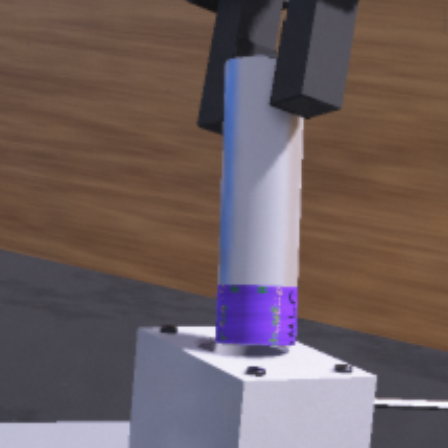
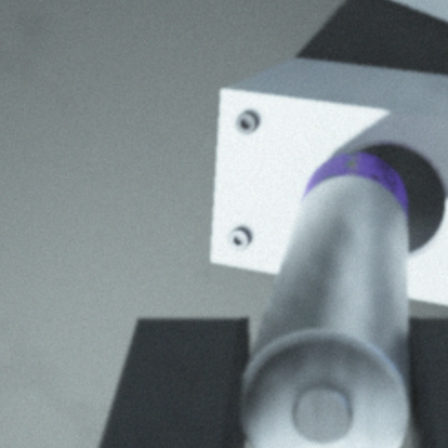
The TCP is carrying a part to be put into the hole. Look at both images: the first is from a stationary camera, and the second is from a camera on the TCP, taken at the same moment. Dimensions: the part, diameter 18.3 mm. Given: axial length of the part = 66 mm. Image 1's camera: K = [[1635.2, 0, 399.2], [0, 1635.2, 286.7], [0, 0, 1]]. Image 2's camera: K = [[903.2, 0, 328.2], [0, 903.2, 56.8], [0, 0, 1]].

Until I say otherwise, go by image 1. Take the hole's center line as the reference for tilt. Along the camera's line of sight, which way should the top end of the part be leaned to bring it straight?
Toward the camera
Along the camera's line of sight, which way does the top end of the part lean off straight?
Away from the camera
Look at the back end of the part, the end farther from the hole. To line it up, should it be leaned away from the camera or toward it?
Toward it
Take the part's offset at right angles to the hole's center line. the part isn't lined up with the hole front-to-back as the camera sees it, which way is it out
forward, toward the camera
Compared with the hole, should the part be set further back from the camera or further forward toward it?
Further back
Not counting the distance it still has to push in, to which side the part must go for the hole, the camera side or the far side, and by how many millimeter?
To the far side, 5 mm.
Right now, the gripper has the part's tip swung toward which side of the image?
Right
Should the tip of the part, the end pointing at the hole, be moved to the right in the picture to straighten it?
No
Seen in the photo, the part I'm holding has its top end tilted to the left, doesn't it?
Yes
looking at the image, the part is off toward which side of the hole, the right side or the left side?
the right side
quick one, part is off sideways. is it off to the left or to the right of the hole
to the right
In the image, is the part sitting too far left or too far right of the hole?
Right
